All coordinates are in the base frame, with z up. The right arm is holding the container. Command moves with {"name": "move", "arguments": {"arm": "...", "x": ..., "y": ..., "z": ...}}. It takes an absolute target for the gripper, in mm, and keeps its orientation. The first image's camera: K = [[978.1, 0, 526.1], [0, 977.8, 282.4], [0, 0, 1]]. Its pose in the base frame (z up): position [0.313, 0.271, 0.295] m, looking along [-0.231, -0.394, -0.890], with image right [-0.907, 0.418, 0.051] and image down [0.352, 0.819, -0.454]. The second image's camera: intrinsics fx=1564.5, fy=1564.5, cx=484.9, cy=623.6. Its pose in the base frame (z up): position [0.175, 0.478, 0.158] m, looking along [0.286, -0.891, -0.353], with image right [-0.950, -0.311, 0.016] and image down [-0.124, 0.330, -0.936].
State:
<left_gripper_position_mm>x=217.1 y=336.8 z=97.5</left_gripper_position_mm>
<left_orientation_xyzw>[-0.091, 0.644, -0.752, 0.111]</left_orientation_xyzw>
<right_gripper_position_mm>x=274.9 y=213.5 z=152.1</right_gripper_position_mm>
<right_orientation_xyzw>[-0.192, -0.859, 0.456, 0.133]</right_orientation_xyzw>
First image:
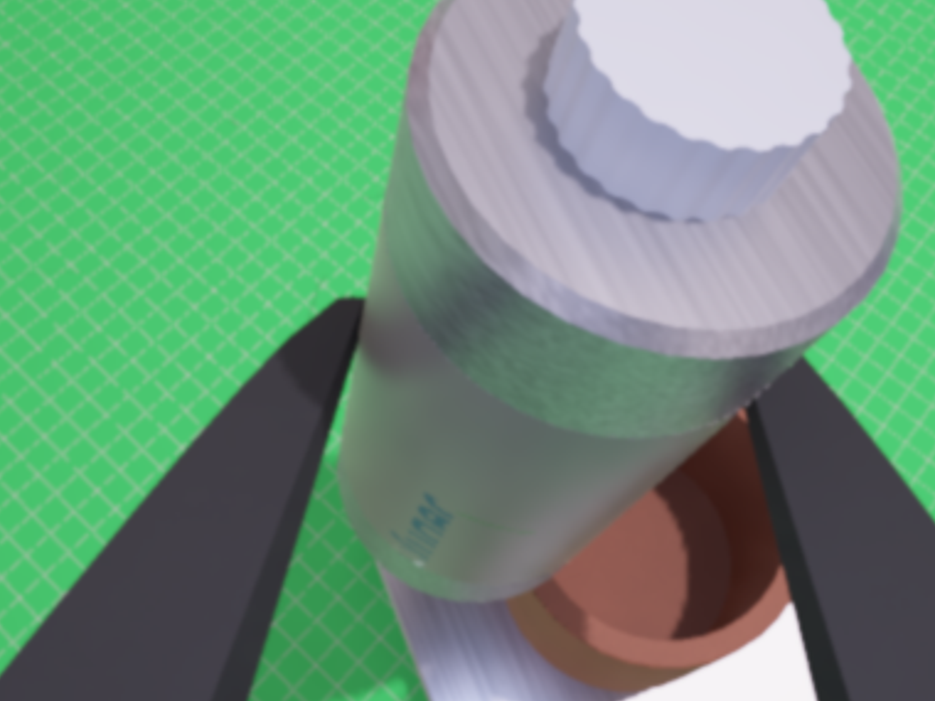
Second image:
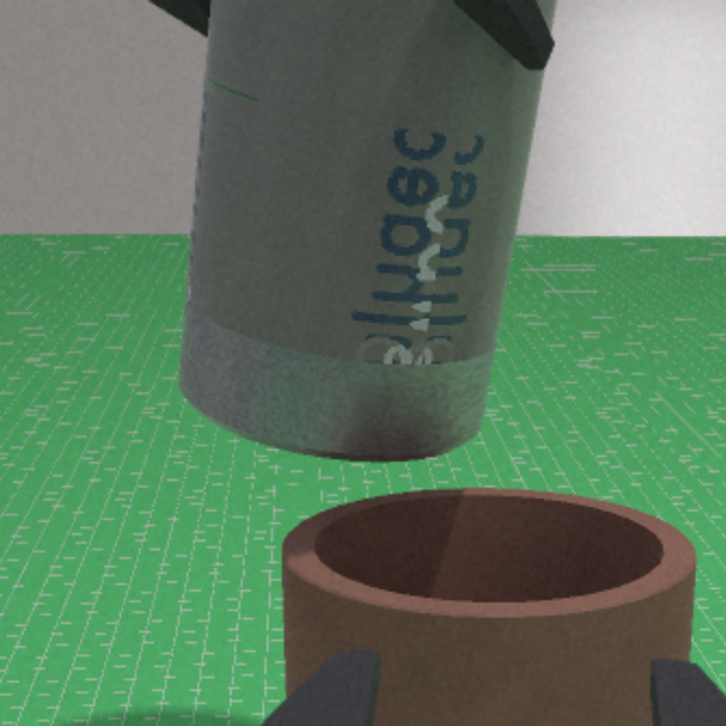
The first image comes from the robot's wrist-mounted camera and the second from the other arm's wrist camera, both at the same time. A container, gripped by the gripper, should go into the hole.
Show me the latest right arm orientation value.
[-0.192, -0.859, 0.456, 0.133]

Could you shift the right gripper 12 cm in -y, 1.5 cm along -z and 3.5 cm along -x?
{"name": "move", "arguments": {"arm": "right", "x": 239.9, "y": 93.5, "z": 137.1}}

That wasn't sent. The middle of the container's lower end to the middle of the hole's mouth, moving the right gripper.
{"name": "move", "arguments": {"arm": "right", "x": 237.3, "y": 234.2, "z": 136.7}}
